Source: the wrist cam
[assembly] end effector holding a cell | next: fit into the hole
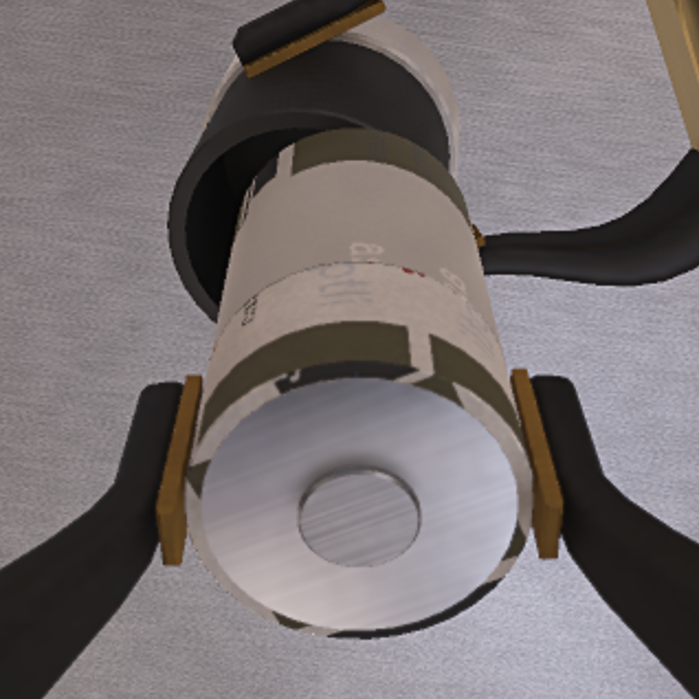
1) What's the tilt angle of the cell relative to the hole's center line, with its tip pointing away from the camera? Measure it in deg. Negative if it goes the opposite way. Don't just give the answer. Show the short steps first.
Tip at [353, 239]
50 mm back along its center line: [357, 445]
If it were straight, that would be at [310, 457]
The difference has a component of 20.8 px closer to the camera
At about 7.73 px/mm, that's 20.8 / 7.73 = 2.7 mm
Its tail end leans asin(2.7 / 50) = 3° that way, so its tip points farther from the camera
So: +3
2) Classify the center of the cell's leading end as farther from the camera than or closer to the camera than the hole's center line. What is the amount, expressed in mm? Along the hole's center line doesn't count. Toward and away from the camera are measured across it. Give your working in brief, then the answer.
Tip at [353, 239], hole at [305, 243]
Gap along the axis ≈ 1.7 mm
Pushed straight in, it lands at [354, 233]
Its miss has a component of 21.1 px closer to the camera
Scale that way ≈ 6.22 px/mm
Offset = 21.1 / 6.22 = 3.4 mm
So: 3.4 mm closer
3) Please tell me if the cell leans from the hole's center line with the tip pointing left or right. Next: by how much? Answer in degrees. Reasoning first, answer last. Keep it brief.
Tip at [353, 239]
50 mm back along its center line: [357, 445]
If it were straight, that would be at [310, 457]
The difference has a component of 42.4 px right
At about 9.72 px/mm, that's 42.4 / 9.72 = 4.4 mm
Its tail end leans asin(4.4 / 50) = 5° that way, so its tip points left
So: 5 degrees left
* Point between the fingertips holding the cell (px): [356, 396]
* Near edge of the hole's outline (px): [330, 132]
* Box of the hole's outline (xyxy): [185, 128, 427, 346]
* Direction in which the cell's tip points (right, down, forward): [0.00, -0.49, 0.87]
